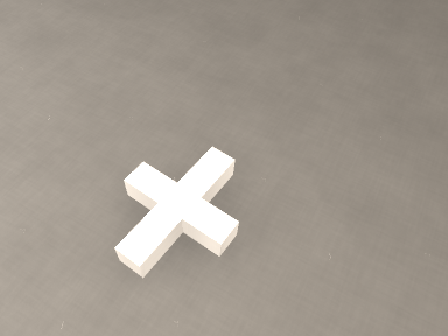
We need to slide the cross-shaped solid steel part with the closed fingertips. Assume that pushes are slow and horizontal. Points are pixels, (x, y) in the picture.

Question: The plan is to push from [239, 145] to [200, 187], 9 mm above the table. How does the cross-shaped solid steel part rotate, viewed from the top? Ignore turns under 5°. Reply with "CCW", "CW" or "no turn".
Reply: no turn
